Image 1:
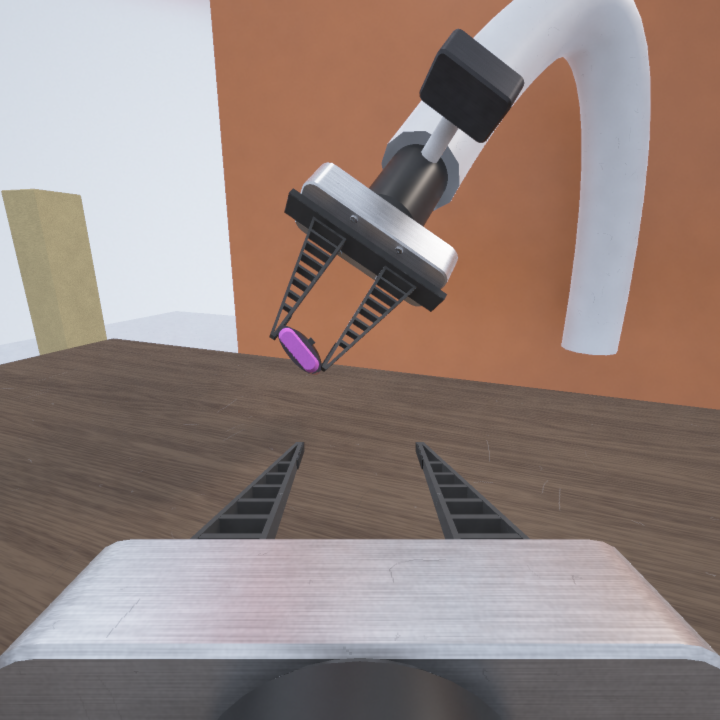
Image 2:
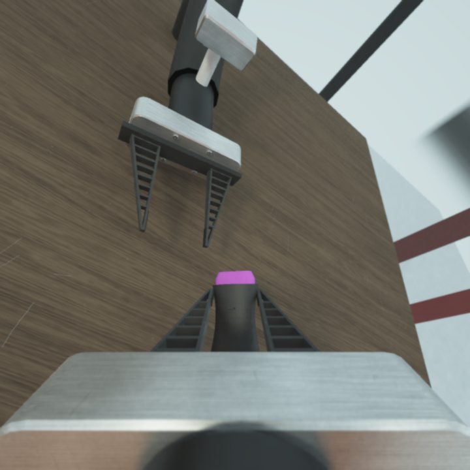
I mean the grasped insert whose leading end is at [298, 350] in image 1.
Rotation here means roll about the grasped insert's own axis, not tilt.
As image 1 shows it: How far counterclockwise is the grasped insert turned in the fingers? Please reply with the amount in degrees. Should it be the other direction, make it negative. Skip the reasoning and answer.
-18
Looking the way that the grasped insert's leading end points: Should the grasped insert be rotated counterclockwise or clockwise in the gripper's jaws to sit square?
clockwise
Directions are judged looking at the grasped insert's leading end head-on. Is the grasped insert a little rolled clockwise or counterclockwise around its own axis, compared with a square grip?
clockwise
